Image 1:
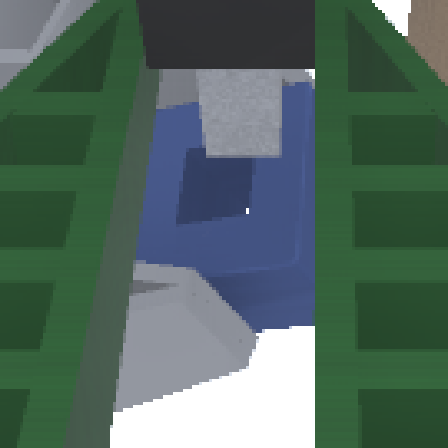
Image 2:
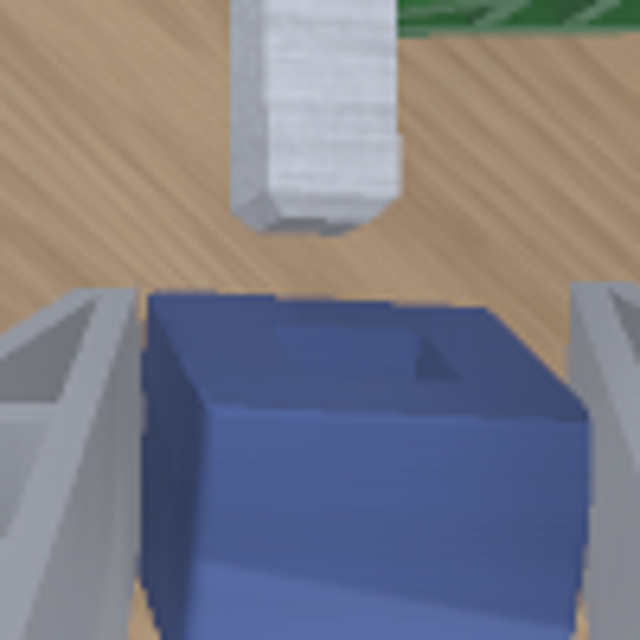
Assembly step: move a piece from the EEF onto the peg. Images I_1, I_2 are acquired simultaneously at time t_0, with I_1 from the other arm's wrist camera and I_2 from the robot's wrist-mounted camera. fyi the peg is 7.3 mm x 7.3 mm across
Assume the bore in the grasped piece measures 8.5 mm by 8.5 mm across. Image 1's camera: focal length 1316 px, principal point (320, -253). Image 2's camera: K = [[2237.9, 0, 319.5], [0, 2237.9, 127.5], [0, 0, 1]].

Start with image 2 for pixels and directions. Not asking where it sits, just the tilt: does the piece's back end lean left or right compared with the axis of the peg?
left

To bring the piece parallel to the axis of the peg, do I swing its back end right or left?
right

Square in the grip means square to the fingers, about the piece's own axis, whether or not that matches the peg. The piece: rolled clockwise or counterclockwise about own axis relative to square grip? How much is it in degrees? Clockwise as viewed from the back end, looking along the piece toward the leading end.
clockwise, 14°

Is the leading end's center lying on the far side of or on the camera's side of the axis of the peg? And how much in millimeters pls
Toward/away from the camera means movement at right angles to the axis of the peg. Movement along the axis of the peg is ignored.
camera's side, 2.5 mm

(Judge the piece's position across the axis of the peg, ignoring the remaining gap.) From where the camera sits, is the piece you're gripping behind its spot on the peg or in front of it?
In front

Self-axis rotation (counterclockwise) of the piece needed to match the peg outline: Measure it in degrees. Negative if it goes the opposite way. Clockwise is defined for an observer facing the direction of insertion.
-4

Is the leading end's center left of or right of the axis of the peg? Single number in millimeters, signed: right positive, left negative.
2.7

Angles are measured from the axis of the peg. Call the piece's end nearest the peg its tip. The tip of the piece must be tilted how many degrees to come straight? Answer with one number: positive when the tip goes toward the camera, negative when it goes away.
-24°

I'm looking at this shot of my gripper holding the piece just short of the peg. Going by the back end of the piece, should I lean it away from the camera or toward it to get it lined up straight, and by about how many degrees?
Toward the camera, 24°
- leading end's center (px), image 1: (216, 180)
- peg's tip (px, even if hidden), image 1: (245, 130)
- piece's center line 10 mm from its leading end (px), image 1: (259, 222)
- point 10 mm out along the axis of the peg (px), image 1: (249, 179)
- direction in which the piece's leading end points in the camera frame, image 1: [-0.42, -0.66, -0.62]
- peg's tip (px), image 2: (313, 226)
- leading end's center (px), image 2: (364, 352)
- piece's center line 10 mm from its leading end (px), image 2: (341, 532)
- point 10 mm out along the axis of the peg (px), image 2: (314, 413)
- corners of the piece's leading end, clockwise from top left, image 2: (145, 287), (491, 306), (612, 425), (209, 408)
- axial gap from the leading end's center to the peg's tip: 7.1 mm
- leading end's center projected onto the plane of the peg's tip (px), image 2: (363, 218)
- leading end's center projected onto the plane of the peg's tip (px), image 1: (212, 145)

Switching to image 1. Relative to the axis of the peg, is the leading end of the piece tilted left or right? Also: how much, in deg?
left, 24°

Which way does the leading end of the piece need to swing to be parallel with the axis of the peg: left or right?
right
